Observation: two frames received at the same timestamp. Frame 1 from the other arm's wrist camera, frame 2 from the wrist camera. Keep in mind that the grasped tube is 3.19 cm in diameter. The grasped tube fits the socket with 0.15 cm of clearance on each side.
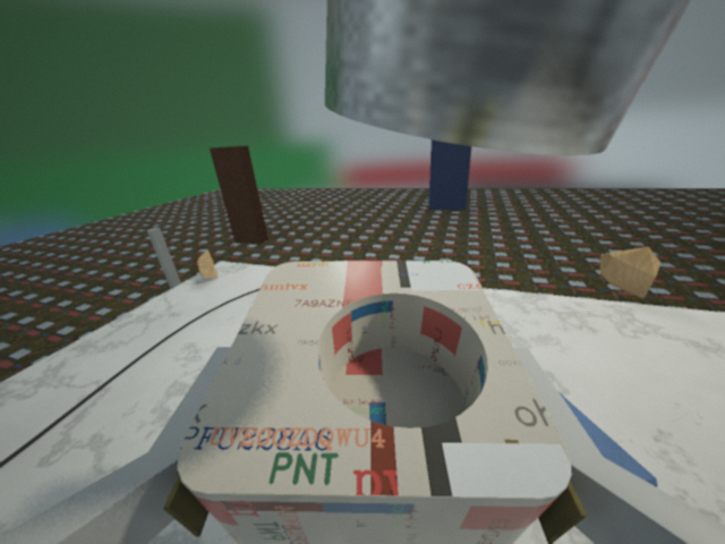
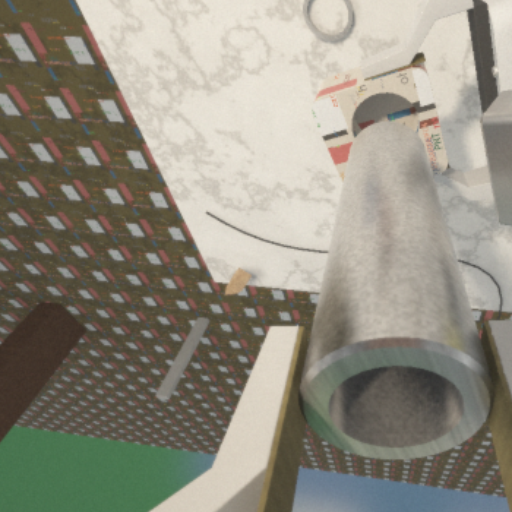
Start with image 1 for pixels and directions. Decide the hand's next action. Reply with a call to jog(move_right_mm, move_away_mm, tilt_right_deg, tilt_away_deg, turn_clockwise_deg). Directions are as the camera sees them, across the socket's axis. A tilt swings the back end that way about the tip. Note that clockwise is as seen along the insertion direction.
jog(-4.5, 0.7, -7, 0, 0)
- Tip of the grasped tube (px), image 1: (455, 117)
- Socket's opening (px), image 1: (400, 344)
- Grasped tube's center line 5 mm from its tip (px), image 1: (468, 68)
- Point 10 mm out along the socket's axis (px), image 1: (403, 309)
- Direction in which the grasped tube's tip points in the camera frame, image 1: [-0.10, 0.80, 0.59]
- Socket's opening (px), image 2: (385, 126)
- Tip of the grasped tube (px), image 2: (387, 159)
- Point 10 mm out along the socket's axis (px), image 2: (385, 135)
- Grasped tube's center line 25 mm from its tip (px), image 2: (388, 185)
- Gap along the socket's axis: 42.6 mm
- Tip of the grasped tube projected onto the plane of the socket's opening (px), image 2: (386, 118)
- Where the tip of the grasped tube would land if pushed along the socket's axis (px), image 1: (421, 350)
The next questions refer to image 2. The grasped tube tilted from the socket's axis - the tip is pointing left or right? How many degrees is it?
0°
